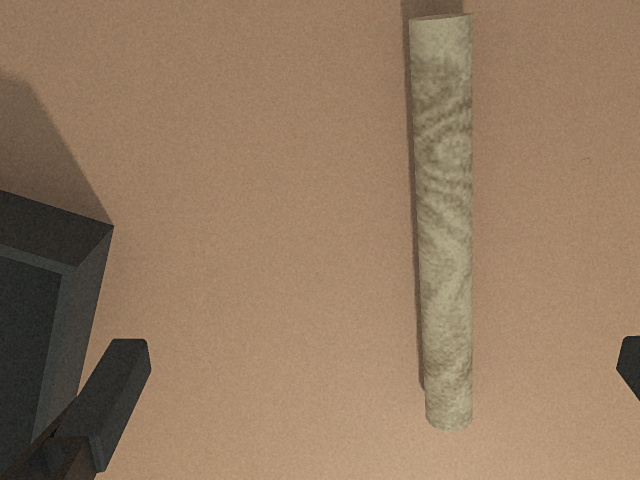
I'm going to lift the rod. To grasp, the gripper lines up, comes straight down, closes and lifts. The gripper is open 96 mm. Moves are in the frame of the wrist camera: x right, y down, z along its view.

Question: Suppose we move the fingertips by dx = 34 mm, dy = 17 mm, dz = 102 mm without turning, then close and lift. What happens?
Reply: It's held firmly, and lifts cleanly.

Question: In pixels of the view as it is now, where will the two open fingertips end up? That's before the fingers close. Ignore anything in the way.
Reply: (317, 345) and (568, 344)

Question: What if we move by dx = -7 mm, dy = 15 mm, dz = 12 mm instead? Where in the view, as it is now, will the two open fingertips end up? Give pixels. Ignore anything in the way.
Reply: (136, 409) and (561, 408)

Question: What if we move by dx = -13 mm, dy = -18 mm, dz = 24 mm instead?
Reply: (126, 263) and (513, 260)
